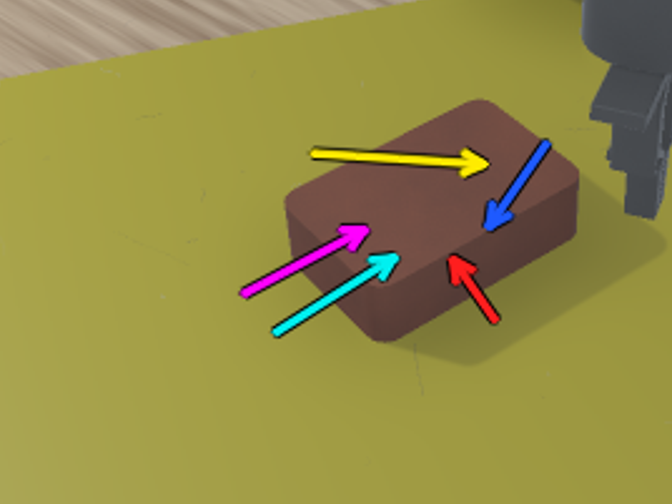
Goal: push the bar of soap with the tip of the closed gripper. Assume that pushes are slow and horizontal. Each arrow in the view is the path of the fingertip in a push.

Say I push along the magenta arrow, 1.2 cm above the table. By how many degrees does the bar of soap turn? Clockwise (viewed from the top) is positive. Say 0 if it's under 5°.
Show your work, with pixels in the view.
The push goes from (244, 293) to (364, 229).
In the view, it goes mostly right.
The center of mass is at (434, 215).
The push's line passes above the center of mass.
Pushing right, above the center of mass, turns it clockwise.
Answer: 9
